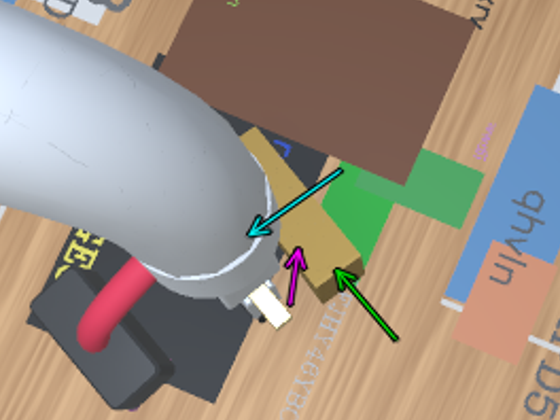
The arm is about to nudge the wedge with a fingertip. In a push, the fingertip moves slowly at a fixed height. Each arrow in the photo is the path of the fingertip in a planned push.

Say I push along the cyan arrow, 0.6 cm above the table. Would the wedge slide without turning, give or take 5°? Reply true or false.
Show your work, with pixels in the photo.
The push goes from (340, 170) to (250, 234).
In the photo, it goes mostly left.
The center of mass is at (302, 229). Projected to the push's height, it's at (304, 234).
The push's line passes above the center of mass.
Pushing left, above the center of mass, turns it counterclockwise.
Answer: false
